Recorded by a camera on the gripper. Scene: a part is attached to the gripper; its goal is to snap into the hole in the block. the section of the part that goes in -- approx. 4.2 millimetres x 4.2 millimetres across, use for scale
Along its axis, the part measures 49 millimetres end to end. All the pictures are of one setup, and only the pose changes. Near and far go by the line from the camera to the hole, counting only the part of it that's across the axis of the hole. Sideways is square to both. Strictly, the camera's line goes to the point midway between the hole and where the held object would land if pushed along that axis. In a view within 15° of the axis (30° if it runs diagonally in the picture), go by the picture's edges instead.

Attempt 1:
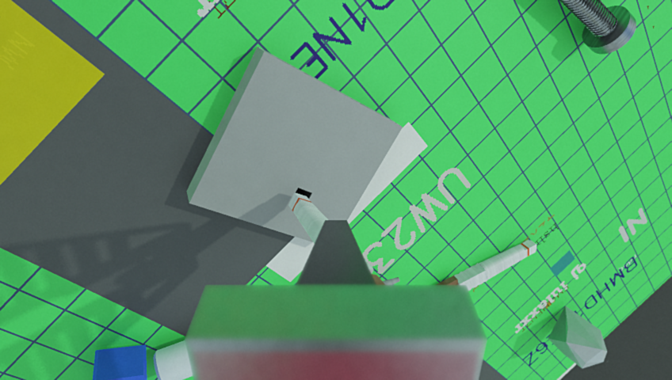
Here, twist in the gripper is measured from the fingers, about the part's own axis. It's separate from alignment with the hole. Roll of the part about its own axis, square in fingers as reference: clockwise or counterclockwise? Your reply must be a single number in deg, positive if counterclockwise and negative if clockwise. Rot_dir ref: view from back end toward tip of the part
-30
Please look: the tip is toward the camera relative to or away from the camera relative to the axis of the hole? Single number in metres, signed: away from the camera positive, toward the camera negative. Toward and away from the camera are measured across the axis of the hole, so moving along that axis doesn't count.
-0.003
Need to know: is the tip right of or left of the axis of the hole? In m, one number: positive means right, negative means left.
-0.002
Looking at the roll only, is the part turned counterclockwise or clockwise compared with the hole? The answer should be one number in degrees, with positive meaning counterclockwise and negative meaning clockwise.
2
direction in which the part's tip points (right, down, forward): [-0.43, -0.43, 0.80]

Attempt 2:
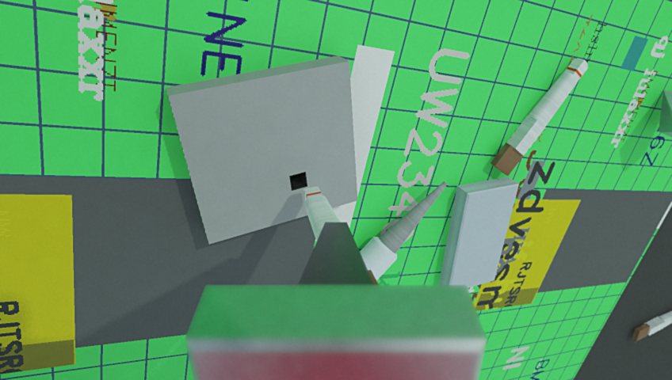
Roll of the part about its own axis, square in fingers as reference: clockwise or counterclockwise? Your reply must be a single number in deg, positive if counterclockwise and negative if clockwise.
4
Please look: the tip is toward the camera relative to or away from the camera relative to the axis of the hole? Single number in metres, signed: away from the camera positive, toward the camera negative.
0.002
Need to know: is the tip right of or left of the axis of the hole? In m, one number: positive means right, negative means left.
0.001
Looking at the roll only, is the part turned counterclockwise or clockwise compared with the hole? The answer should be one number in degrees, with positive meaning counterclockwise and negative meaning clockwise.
-1
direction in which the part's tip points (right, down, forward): [-0.27, -0.49, 0.83]

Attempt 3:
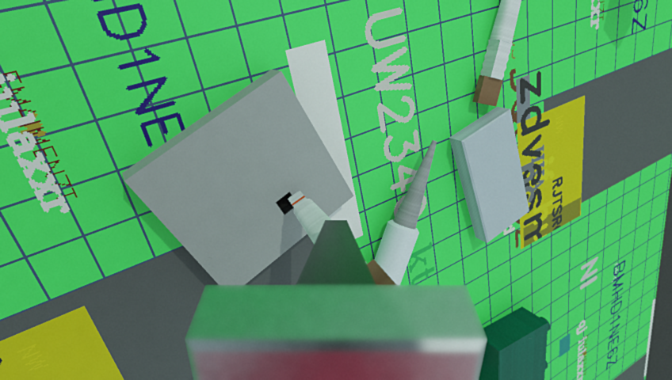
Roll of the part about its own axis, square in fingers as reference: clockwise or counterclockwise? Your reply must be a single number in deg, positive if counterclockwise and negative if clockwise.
26
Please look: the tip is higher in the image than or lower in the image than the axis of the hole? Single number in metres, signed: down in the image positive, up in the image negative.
-0.002
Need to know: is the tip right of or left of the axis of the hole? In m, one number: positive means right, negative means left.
0.002
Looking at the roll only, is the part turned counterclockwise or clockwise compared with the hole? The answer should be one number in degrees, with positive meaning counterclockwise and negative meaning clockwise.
0
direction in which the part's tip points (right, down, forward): [-0.43, -0.43, 0.80]

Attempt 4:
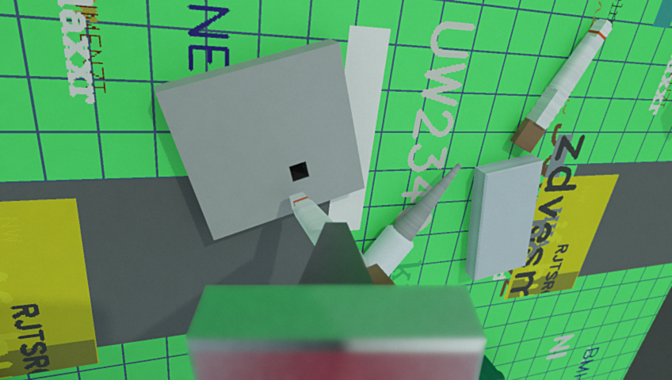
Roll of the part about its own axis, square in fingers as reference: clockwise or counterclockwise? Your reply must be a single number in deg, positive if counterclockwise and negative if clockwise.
8
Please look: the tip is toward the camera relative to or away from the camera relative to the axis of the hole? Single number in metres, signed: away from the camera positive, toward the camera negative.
0.005
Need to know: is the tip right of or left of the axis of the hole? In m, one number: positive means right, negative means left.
-0.005
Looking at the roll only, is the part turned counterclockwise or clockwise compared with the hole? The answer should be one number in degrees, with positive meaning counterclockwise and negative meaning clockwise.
-3
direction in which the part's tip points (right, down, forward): [-0.43, -0.43, 0.80]

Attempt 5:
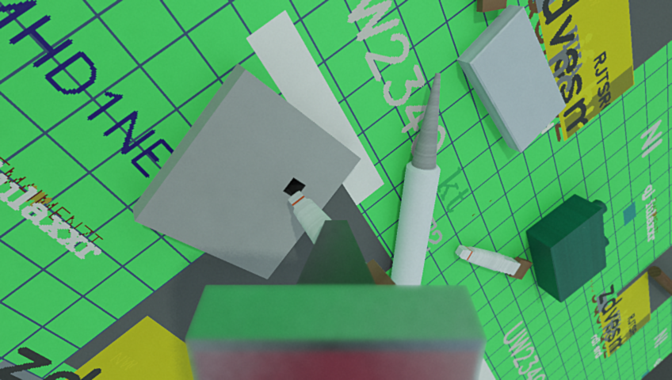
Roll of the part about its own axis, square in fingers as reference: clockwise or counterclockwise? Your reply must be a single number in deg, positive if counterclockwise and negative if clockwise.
29
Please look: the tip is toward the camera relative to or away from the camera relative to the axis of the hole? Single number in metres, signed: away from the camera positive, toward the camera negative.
0.001
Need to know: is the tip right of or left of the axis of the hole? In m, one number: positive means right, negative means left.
-0.002
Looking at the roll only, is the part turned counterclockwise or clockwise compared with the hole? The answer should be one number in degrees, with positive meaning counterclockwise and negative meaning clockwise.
-18
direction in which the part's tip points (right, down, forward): [-0.43, -0.43, 0.80]
